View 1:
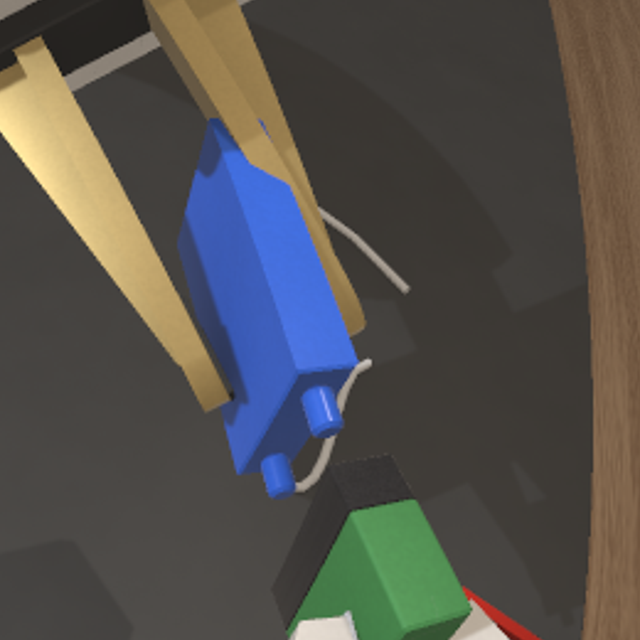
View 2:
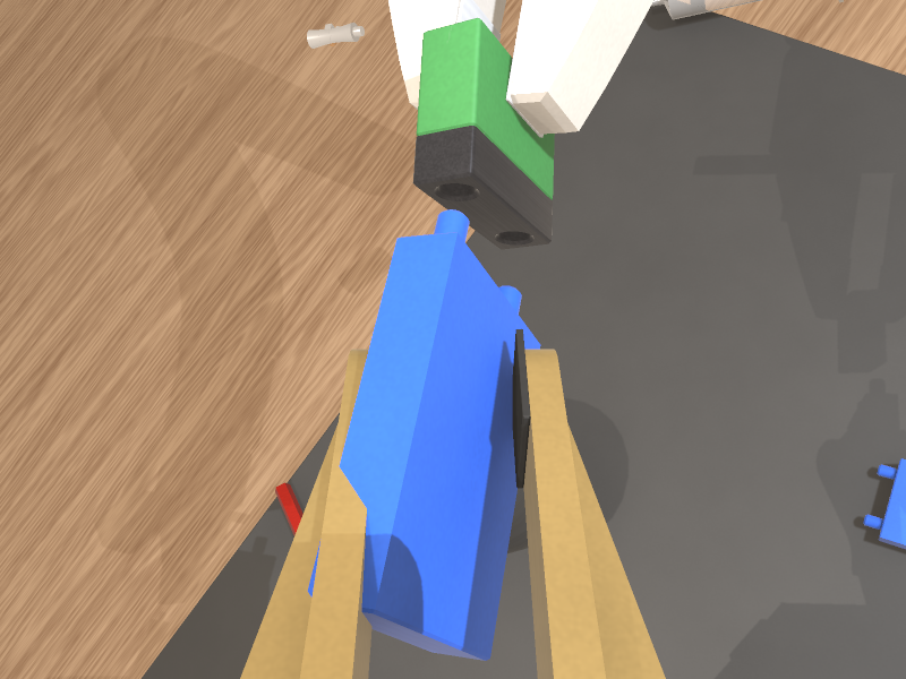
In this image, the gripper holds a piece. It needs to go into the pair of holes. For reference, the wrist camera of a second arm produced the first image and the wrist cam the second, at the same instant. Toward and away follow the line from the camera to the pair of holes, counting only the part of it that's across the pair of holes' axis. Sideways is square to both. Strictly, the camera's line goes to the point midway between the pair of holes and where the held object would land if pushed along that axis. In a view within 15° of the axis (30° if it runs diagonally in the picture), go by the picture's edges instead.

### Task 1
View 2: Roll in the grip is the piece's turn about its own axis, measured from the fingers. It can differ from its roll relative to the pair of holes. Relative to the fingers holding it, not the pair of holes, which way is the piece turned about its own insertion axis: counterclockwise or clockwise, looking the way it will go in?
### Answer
Counterclockwise
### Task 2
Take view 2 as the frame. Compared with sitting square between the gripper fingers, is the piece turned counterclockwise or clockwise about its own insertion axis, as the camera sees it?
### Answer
Counterclockwise
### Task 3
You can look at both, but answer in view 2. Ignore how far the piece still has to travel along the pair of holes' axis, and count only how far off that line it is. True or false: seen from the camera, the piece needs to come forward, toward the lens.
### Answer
False
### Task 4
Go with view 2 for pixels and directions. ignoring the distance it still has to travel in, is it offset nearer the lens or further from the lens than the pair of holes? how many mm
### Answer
nearer the lens, 4.5 mm
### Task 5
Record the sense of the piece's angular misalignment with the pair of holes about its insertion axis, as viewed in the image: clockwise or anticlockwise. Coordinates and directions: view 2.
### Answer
clockwise
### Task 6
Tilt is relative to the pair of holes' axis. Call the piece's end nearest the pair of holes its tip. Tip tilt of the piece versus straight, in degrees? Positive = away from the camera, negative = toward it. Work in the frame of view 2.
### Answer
+12.3°
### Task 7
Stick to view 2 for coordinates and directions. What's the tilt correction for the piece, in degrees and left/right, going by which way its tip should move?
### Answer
7.5° left
